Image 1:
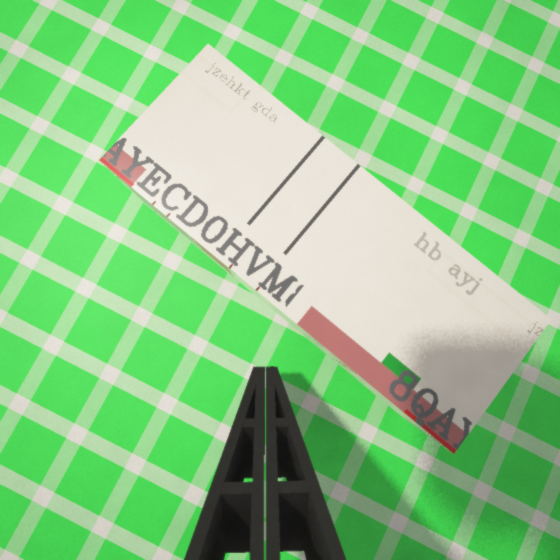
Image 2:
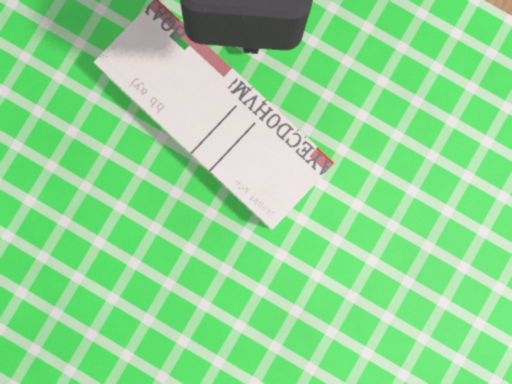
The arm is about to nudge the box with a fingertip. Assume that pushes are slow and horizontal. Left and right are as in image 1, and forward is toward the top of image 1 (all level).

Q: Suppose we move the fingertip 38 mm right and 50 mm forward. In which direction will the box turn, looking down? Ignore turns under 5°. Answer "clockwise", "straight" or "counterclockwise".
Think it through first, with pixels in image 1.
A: The push goes from [265, 388] to [395, 214].
In image 1, it goes mostly up.
The center of mass is at [316, 251].
The push's line passes right of the center of mass.
Pushing up, right of the center of mass, turns it counterclockwise.
Answer: counterclockwise

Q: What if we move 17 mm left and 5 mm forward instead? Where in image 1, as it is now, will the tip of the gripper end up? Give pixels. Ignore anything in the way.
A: [202, 369]

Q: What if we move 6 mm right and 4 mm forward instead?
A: [288, 373]
